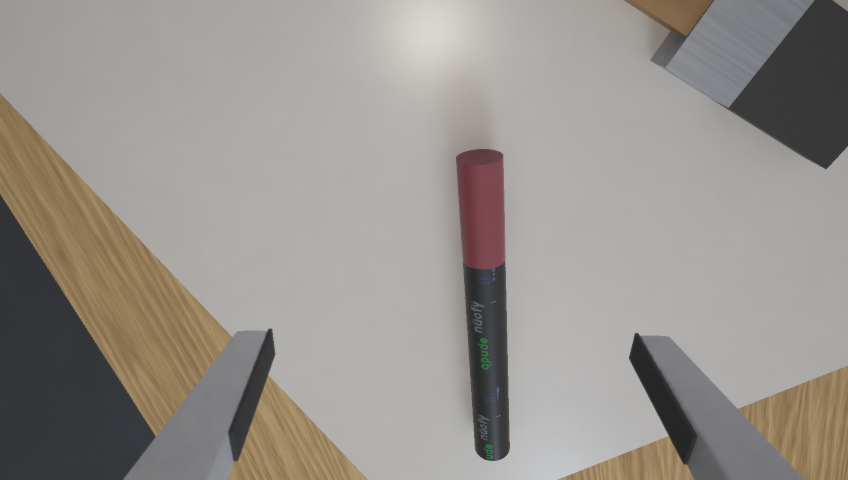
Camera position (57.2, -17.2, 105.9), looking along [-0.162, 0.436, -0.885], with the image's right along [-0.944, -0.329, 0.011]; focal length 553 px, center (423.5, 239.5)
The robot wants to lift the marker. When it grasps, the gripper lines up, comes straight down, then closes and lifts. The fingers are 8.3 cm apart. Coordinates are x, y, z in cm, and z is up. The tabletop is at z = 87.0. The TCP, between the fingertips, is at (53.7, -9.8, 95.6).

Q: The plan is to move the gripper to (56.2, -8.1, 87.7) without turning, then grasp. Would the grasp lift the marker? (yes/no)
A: no

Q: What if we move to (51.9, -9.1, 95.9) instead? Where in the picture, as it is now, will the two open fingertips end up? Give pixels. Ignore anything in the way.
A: (341, 392) and (689, 395)

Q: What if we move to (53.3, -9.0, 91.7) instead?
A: (311, 281) and (585, 285)

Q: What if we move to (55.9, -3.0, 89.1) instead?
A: (219, 355) and (436, 357)

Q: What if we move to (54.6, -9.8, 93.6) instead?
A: (257, 284) and (575, 288)

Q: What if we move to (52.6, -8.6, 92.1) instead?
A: (330, 307) and (605, 310)

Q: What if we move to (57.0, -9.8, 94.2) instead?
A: (155, 270) and (494, 274)

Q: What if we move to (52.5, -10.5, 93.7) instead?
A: (344, 285) and (663, 290)
